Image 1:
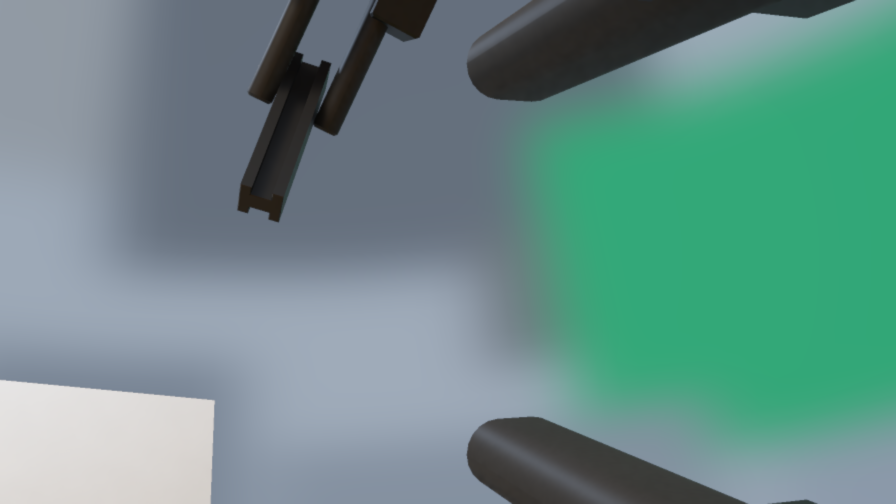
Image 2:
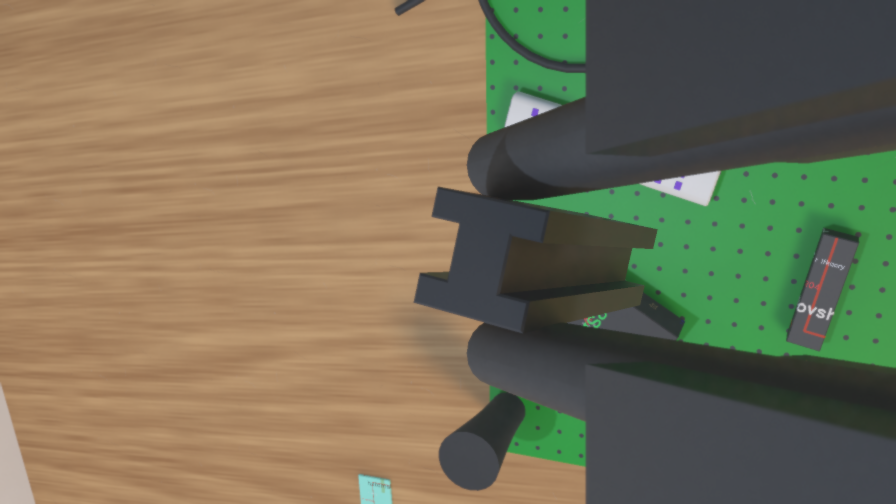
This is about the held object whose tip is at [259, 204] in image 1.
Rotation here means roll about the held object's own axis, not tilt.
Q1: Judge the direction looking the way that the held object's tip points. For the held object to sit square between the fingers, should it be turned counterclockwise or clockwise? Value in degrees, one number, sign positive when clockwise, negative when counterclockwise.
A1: -13
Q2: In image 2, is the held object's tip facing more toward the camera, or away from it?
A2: Away
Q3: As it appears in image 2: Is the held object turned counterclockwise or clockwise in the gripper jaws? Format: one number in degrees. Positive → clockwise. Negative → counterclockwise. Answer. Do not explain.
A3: 13
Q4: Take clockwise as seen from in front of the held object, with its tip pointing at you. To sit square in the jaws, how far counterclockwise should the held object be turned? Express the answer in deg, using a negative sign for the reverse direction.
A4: -13
